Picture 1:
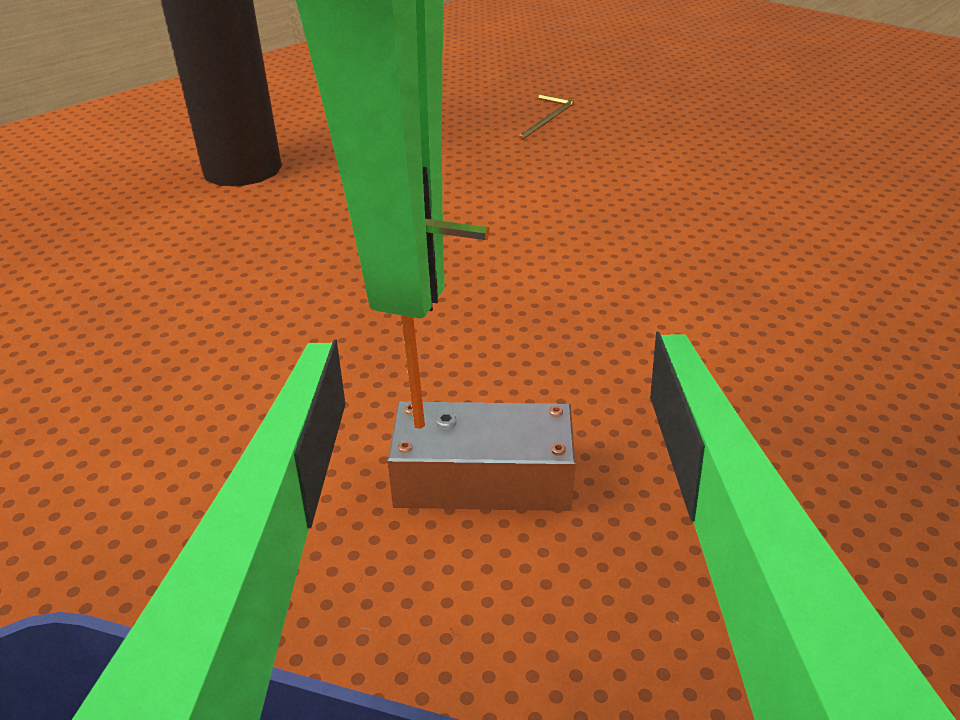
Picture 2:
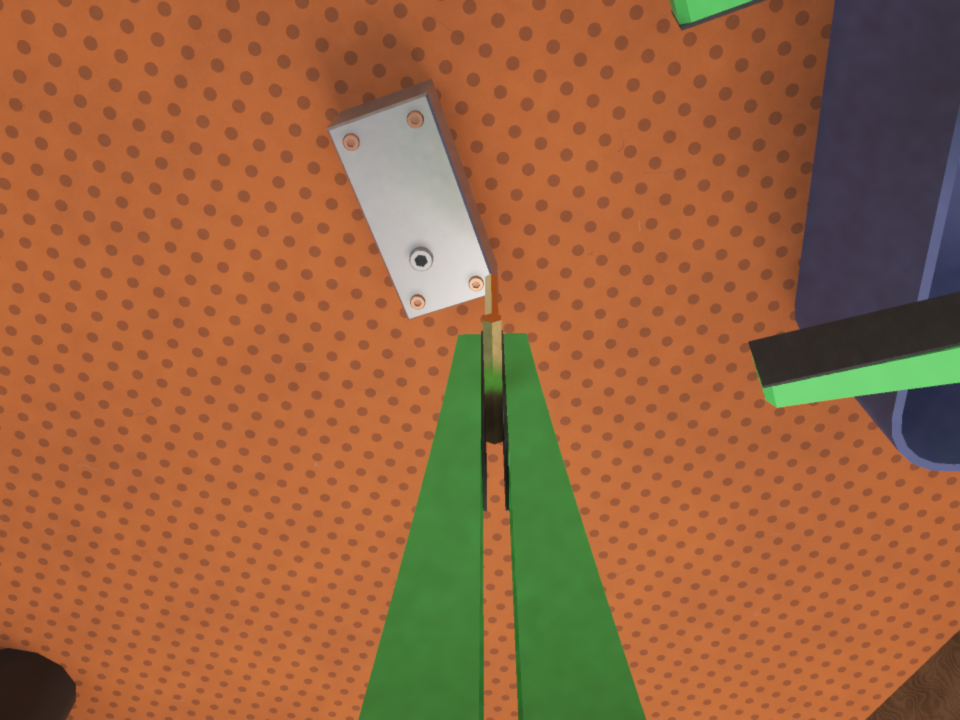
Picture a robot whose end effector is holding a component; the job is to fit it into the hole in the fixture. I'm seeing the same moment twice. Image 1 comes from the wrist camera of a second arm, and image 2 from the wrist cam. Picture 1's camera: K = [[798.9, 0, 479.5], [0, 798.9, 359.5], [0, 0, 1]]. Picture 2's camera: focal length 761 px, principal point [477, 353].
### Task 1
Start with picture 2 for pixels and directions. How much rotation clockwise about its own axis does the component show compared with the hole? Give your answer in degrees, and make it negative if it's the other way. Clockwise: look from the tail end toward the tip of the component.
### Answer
17
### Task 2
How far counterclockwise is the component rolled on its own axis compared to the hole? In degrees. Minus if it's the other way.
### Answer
-17
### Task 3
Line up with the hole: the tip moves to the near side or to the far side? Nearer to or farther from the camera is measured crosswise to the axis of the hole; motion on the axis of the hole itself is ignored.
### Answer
far side
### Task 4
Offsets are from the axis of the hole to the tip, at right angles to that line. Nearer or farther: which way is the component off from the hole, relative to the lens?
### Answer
Nearer
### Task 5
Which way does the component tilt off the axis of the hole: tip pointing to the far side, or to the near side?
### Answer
near side
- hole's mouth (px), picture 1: [445, 417]
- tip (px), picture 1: [419, 425]
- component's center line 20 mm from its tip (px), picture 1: [413, 376]
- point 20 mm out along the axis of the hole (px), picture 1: [443, 373]
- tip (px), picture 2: [490, 279]
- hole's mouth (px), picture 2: [421, 260]
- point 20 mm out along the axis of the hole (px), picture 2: [416, 287]
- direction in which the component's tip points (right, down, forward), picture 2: [0.01, -0.50, 0.87]
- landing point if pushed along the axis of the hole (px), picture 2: [490, 260]
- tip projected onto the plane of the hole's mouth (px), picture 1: [422, 457]
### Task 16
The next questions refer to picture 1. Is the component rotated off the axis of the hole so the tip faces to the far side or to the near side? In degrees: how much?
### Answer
1 degree to the near side
